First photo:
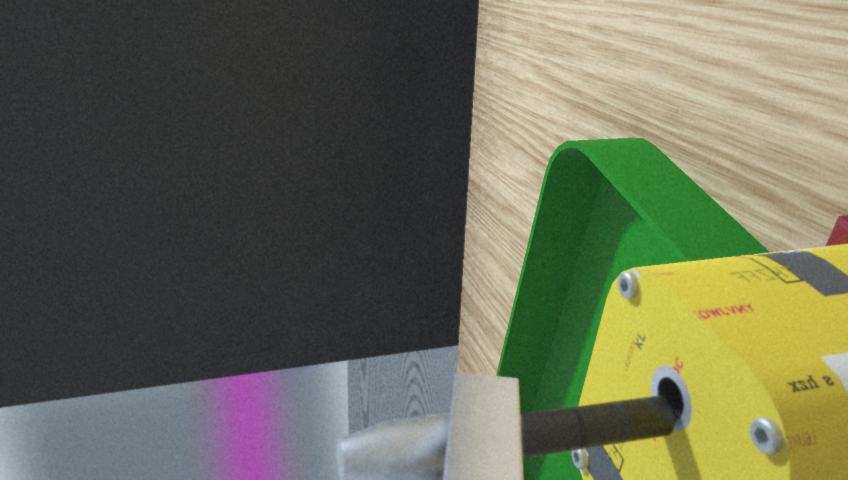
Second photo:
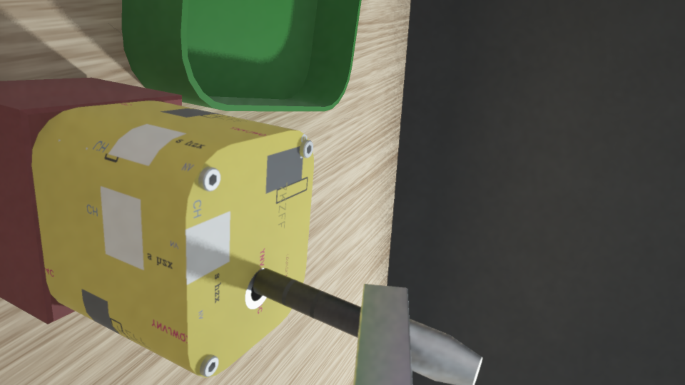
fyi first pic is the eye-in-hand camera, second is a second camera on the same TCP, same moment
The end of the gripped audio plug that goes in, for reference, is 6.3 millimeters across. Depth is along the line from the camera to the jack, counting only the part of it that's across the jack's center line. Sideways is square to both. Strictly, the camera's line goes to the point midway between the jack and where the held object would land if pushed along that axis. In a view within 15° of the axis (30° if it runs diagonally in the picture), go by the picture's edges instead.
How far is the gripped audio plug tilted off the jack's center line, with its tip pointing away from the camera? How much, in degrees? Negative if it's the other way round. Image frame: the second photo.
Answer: -2

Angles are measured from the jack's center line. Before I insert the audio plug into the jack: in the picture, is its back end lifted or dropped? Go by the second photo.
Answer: Dropped

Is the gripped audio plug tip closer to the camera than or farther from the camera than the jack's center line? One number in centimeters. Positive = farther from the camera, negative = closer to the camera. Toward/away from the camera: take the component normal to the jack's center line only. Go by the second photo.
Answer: -0.2

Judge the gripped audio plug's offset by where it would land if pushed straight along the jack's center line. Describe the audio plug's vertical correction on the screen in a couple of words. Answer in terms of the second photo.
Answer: Move it down

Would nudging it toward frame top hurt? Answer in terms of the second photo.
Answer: Yes
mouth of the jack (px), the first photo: [670, 398]
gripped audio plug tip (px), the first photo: [667, 414]
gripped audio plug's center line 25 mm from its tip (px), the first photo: [525, 435]
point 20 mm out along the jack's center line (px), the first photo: [557, 417]
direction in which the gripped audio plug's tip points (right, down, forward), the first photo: [0.96, -0.05, 0.29]
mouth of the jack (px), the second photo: [259, 288]
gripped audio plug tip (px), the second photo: [258, 279]
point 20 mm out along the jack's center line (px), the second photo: [330, 316]
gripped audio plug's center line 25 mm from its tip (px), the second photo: [350, 318]
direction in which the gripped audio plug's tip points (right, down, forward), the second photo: [-0.88, -0.27, 0.40]
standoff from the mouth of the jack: 0.0 cm
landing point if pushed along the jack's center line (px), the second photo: [257, 278]
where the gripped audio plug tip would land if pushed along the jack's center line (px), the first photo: [668, 414]
